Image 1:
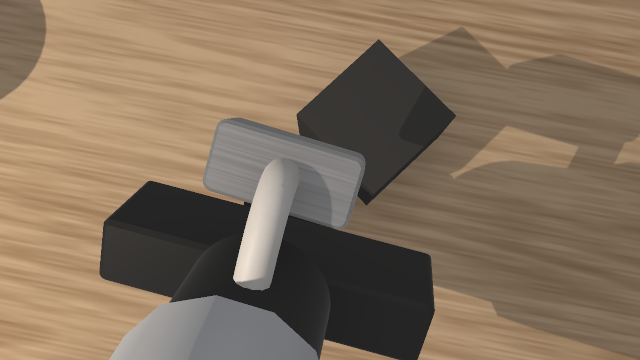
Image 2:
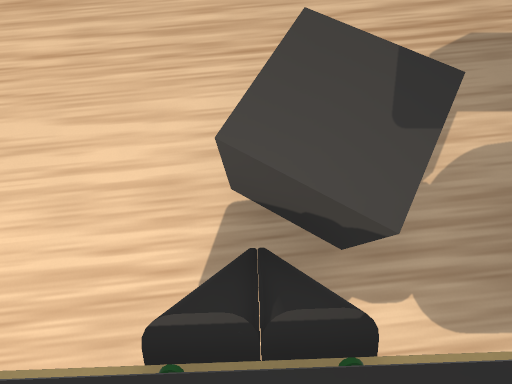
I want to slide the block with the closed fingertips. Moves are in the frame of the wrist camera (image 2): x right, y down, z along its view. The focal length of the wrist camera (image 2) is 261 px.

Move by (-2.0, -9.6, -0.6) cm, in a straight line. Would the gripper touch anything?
Yes.

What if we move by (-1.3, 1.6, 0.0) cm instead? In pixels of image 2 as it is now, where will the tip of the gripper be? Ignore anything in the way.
(226, 305)
